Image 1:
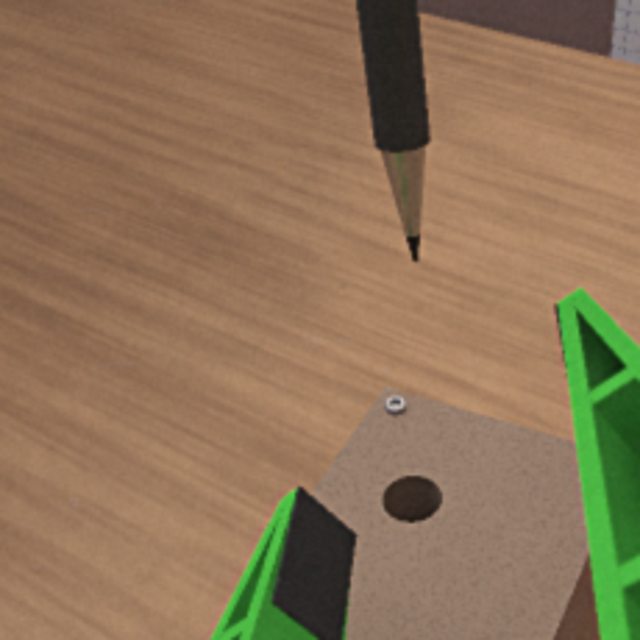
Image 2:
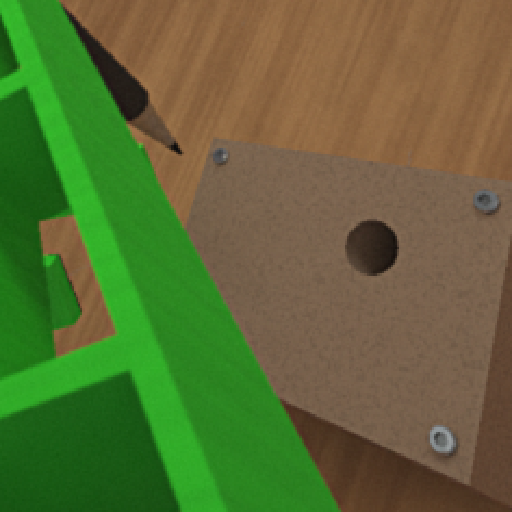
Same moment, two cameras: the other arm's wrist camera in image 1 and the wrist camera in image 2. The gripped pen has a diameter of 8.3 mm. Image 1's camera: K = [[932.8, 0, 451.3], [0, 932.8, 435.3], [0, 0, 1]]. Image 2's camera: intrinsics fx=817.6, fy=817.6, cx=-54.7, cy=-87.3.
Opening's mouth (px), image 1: (412, 498)
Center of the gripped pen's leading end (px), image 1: (415, 261)
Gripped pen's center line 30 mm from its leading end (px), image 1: (394, 67)
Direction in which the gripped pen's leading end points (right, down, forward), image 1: [0.08, 0.79, 0.60]
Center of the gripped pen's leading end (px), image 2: (181, 153)
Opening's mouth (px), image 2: (371, 247)
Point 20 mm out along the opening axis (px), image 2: (320, 213)
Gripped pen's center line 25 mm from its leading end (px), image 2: (114, 87)
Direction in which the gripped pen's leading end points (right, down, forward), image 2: [0.64, 0.63, 0.43]
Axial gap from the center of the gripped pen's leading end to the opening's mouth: 63.7 mm
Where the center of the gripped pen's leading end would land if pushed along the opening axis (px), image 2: (359, 268)
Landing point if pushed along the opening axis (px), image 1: (432, 511)
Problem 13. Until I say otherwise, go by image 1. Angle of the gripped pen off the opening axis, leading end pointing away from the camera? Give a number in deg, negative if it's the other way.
-10
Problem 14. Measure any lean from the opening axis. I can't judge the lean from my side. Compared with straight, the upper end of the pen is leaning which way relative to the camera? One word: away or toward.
away
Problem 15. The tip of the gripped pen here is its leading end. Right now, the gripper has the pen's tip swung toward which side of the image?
Right
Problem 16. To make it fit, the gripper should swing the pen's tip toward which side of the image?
Left
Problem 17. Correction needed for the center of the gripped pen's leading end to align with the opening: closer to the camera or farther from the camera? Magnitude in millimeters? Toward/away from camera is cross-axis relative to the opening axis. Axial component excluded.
Farther, 3.9 mm
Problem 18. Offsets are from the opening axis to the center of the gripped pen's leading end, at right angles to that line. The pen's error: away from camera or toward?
Toward the camera.
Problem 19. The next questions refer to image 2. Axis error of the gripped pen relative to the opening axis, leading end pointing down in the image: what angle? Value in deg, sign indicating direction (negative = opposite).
9
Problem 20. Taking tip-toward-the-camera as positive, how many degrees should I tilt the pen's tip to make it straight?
5 degrees
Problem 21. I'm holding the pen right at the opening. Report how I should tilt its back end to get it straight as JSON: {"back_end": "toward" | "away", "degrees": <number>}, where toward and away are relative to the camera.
{"back_end": "away", "degrees": 5}
